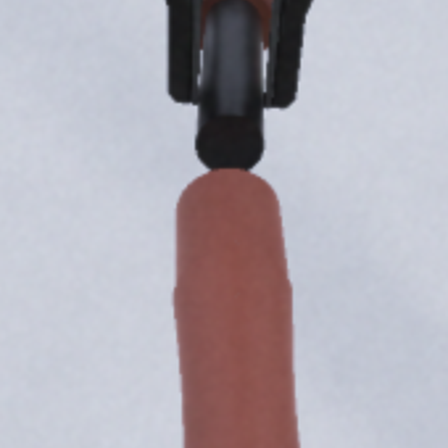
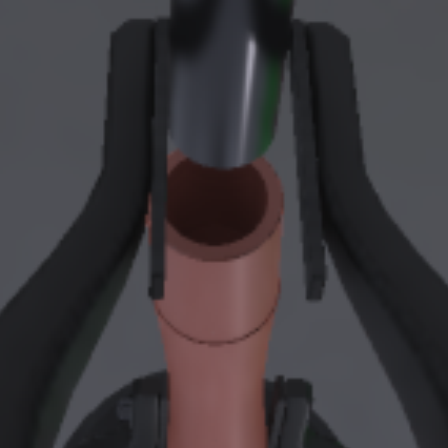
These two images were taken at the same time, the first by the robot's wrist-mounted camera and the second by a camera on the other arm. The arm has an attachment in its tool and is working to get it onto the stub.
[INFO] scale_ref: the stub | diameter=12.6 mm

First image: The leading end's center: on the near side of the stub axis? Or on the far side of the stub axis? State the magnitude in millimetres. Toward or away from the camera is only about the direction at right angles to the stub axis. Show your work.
The first image: leading end at (227, 212), stub at (229, 145)
The second image: leading end at (214, 196), stub at (221, 121)
Let g be the gap along the axis, d the offset away from the first image's camera, and s the offset to the right in the first image
s ≈ 0.0 mm
In the first image it looks 10.9 mm out along the axis: 0.51 g + 0.86 d = 10.9
In the second image it looks 9.5 mm out along the axis: 0.57 g - 0.82 d - 0.05 s = 9.5
Solving: g = 18.8 mm, d = 1.5 mm
Answer: 1.5 mm to the far side
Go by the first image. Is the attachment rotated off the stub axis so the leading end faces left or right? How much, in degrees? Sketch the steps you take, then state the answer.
Leading end at (227, 212)
50 mm back along its center line: (240, 433)
If it were straight, that would be at (221, 431)
The difference has a component of 19.3 px right
At about 7.57 px/mm, that's 19.3 / 7.57 = 2.5 mm
Its tail end leans asin(2.5 / 50) = 3° that way, so its leading end points left
Answer: 3° left
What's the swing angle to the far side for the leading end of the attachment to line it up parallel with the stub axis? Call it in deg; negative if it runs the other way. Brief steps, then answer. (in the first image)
If it were straight, the attachment would be seen about 35° from end-on
It's seen about 35° from end-on
Its tail end leans 35 - 35 = 0°
Answer: 0
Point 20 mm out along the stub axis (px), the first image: (227, 209)
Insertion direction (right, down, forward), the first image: [0.03, -0.71, 0.70]
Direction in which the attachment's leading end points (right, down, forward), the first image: [-0.02, -0.71, 0.70]
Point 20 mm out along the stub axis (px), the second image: (213, 212)
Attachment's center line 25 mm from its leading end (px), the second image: (215, 290)
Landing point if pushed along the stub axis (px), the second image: (222, 110)
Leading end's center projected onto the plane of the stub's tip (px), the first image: (229, 153)
